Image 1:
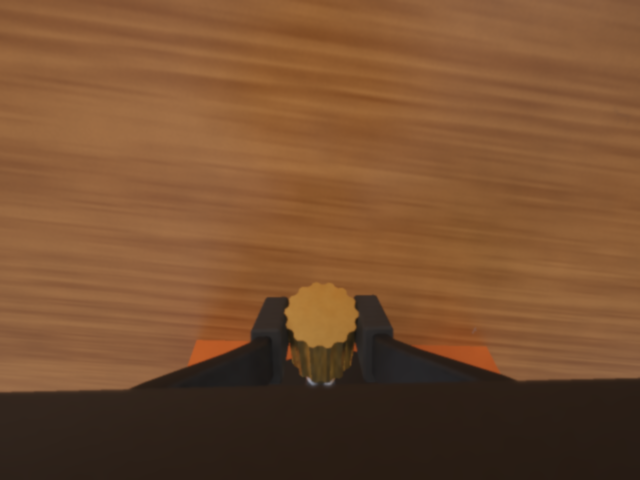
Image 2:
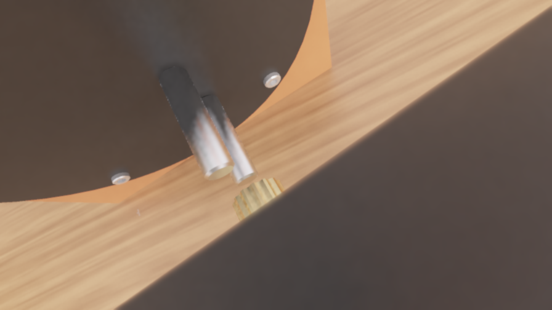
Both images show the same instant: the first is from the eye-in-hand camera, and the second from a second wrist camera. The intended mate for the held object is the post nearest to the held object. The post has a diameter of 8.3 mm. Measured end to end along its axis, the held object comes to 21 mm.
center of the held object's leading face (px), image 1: (322, 351)
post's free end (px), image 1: (320, 372)
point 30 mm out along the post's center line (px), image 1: (328, 292)
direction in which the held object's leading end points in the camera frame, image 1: [0.01, 0.68, 0.73]
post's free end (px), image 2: (247, 180)
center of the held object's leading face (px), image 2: (257, 194)
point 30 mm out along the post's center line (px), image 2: (294, 270)
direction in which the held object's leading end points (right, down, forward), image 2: [-0.46, -0.73, 0.50]
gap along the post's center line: 4.8 mm
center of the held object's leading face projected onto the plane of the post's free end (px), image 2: (250, 181)
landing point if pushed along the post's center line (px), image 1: (321, 362)

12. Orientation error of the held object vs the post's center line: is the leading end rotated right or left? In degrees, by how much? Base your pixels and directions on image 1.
right, 2.5 degrees

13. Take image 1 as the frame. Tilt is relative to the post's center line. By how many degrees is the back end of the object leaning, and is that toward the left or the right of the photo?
2.5°, toward the left.

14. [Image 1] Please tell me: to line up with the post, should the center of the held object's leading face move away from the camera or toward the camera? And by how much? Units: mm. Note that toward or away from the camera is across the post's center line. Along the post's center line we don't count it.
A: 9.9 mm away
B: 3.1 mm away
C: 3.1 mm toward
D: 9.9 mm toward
C

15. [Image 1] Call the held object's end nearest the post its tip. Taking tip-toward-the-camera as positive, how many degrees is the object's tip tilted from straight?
-14.1 degrees

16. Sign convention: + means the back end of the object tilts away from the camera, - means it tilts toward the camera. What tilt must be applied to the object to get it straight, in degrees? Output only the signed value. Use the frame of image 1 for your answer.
+14.1
